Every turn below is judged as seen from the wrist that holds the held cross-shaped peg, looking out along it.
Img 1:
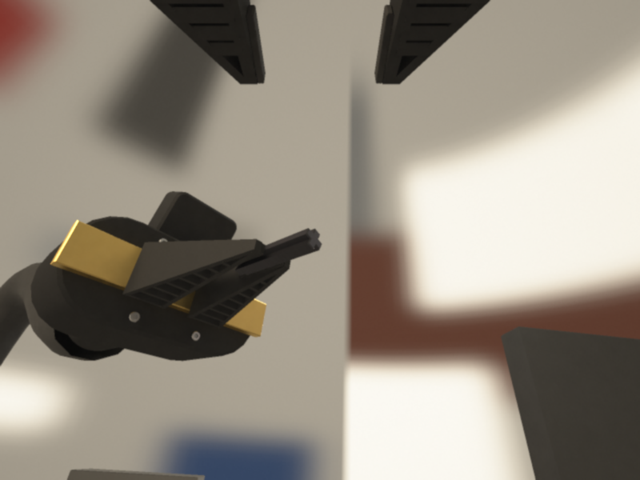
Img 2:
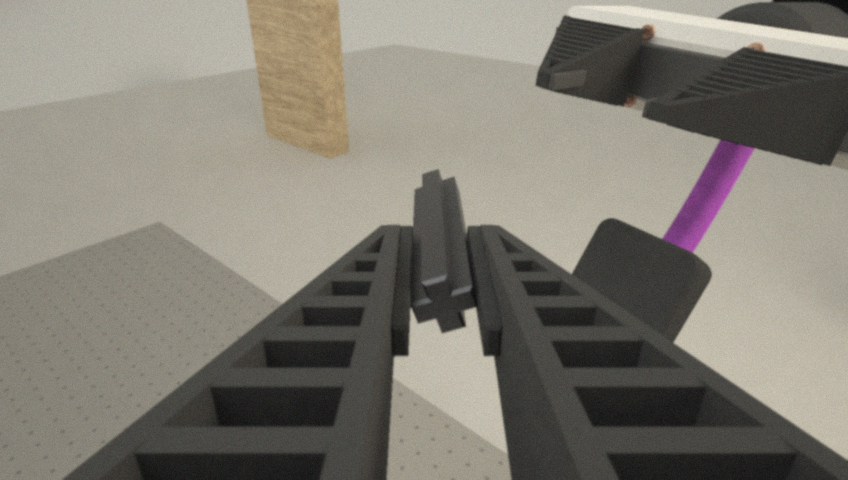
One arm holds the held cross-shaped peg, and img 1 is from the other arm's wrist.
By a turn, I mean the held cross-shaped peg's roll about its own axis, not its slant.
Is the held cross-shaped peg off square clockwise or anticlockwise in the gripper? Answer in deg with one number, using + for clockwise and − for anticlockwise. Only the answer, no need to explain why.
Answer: -19

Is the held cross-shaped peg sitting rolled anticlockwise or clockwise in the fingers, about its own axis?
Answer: Anticlockwise

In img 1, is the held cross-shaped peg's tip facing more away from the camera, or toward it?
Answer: Toward
